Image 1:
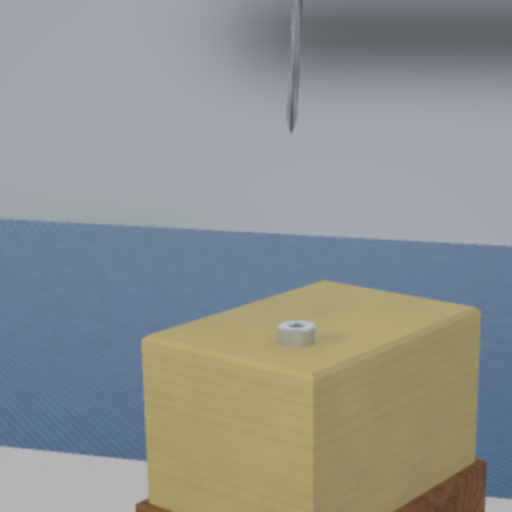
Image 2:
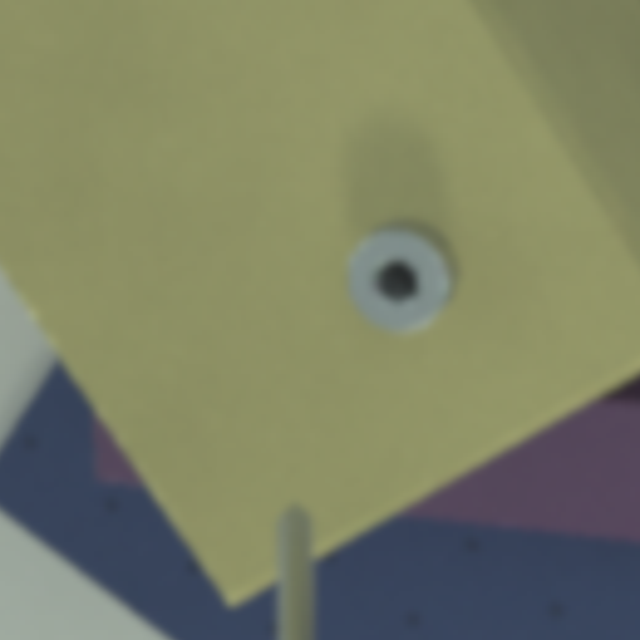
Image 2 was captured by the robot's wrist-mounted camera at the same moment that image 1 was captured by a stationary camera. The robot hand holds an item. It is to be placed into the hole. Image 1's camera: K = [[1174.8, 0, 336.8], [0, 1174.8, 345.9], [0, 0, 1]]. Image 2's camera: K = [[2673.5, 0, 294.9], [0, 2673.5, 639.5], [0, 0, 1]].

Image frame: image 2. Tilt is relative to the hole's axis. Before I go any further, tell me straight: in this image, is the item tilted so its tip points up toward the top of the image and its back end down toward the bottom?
Yes

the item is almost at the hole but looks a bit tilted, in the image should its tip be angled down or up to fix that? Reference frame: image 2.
its tip should be angled down.

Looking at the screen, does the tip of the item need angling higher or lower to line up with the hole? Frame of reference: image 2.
Lower

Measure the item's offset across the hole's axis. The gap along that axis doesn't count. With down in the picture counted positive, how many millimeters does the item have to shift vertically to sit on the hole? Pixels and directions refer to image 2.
-2.8 mm

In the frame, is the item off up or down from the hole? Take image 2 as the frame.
down

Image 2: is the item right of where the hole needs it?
yes

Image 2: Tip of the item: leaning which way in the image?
Left
